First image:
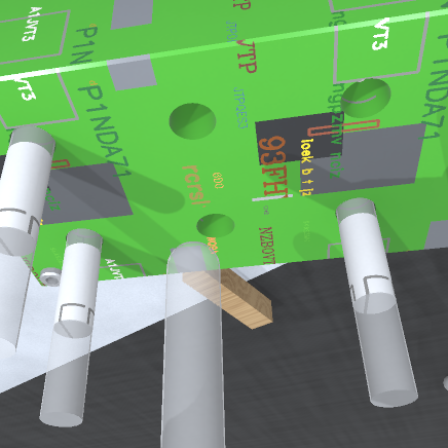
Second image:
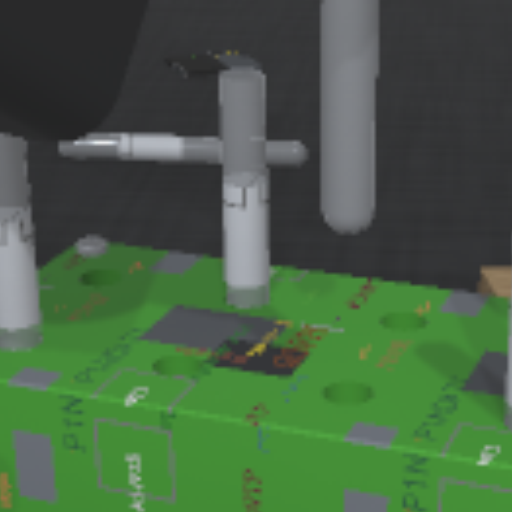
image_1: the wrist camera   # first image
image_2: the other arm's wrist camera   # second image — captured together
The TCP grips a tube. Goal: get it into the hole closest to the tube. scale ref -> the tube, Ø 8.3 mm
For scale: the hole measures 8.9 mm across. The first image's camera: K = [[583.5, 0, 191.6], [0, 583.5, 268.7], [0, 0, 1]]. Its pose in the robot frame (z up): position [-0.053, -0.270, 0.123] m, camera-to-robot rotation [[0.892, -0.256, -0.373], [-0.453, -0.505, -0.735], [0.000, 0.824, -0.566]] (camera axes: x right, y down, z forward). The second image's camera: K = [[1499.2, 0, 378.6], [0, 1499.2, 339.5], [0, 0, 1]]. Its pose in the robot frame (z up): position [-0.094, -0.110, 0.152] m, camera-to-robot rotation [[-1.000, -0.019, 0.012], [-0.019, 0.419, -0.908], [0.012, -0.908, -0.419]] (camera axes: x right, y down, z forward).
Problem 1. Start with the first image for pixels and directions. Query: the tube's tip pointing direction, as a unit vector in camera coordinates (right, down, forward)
[0.00, -0.82, 0.57]

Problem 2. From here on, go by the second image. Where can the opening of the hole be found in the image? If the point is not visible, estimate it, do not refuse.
(347, 393)

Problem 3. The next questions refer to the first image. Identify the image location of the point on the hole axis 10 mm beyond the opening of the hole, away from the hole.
(192, 160)

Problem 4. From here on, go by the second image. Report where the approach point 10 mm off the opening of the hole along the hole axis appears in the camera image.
(348, 339)

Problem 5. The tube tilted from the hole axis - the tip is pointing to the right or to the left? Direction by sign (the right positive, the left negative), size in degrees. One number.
0

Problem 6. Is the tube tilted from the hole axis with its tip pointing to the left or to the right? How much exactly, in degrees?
0°

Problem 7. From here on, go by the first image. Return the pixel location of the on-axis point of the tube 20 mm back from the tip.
(193, 361)

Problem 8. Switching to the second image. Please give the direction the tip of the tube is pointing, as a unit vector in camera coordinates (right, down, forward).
[-0.01, 0.91, 0.42]

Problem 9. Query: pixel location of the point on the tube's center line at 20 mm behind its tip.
(349, 110)

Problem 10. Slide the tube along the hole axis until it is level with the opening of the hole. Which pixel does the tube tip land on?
(347, 392)

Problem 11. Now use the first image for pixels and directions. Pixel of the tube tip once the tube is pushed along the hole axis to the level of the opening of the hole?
(193, 122)

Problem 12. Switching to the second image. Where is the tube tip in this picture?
(348, 231)

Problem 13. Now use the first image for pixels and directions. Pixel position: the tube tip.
(193, 246)

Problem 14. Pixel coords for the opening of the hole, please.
(192, 121)

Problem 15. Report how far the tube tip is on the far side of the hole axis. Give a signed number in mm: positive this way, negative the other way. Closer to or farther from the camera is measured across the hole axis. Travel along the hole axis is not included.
0.2
